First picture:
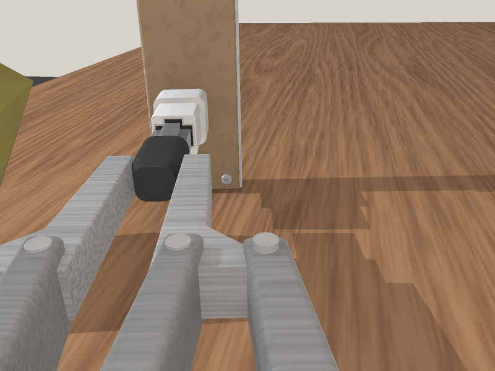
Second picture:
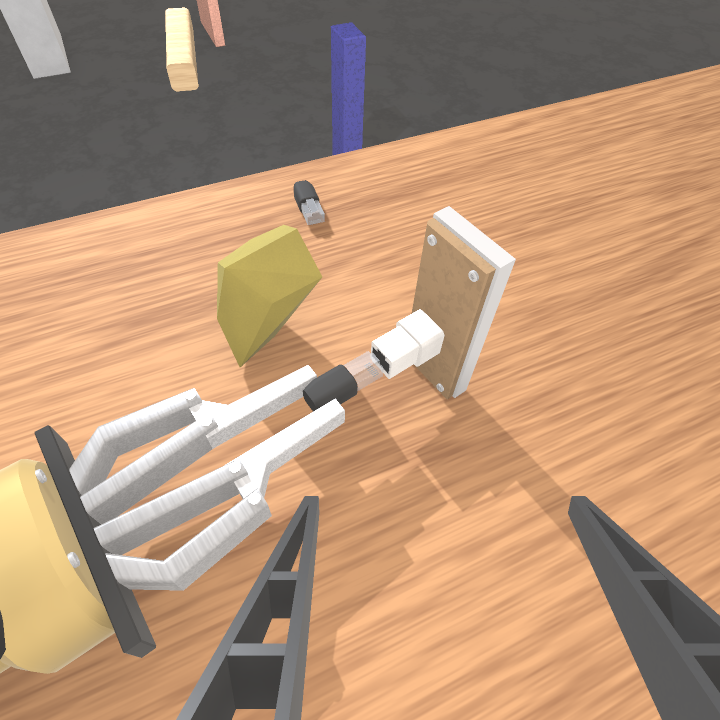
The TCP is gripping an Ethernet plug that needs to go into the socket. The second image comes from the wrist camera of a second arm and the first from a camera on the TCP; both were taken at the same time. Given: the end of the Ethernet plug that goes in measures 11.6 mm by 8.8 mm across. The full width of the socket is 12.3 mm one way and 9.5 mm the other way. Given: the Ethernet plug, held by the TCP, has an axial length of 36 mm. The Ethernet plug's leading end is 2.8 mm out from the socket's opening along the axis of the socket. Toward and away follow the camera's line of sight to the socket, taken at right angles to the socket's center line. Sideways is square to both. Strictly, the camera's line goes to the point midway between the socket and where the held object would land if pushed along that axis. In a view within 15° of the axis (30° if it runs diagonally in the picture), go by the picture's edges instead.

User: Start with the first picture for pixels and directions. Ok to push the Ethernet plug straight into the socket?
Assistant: Yes. It's lined up and straight, so push it straight in.
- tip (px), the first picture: [173, 138]
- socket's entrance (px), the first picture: [174, 135]
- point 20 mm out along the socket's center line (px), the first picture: [166, 157]
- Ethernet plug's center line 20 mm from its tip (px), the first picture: [164, 161]
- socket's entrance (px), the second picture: [380, 360]
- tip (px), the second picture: [375, 363]
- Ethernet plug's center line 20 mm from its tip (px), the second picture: [339, 384]
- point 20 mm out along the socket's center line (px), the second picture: [345, 381]
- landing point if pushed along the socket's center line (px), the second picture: [380, 360]
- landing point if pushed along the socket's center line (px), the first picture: [174, 135]
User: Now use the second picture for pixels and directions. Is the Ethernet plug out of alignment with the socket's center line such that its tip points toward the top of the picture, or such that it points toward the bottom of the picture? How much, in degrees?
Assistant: 0°
